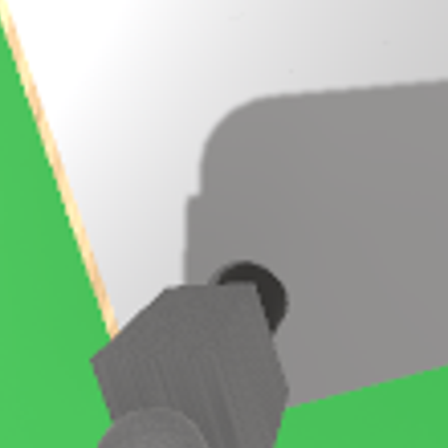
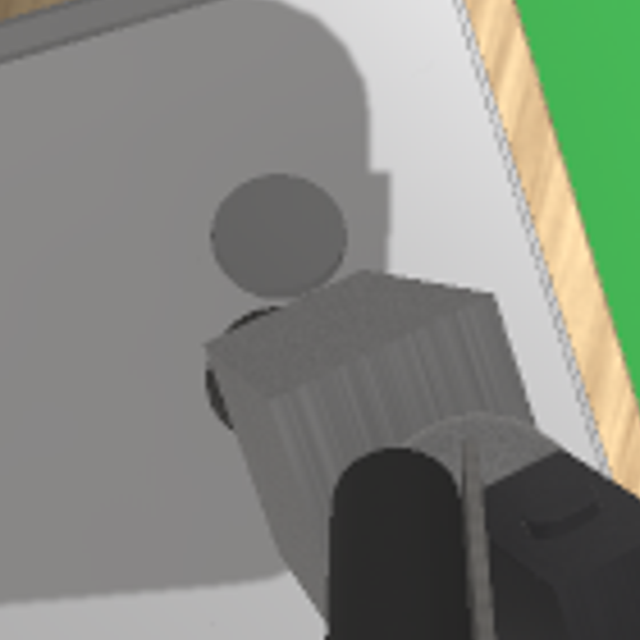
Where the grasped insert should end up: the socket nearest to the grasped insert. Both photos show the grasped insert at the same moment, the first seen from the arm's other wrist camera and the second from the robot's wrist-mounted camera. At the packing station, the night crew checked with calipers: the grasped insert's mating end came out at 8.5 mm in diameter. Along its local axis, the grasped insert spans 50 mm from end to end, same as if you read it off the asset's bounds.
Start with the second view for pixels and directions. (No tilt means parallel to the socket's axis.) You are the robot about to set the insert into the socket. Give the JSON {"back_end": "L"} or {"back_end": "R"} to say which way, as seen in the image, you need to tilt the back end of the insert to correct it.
{"back_end": "L"}
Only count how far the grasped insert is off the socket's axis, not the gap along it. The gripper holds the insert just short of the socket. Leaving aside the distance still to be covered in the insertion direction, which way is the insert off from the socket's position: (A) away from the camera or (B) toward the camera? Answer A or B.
A
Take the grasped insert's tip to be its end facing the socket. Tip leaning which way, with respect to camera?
Away from the camera.
